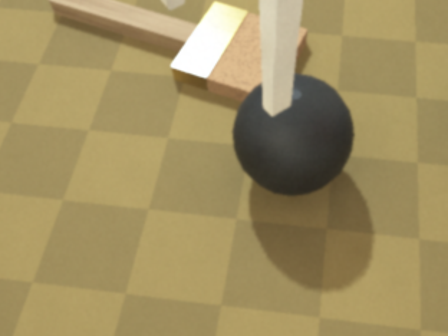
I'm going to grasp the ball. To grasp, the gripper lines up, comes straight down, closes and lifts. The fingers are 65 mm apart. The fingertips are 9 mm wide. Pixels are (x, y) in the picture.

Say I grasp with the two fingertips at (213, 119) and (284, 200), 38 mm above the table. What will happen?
A finger catches its edge, and pushes it aside.
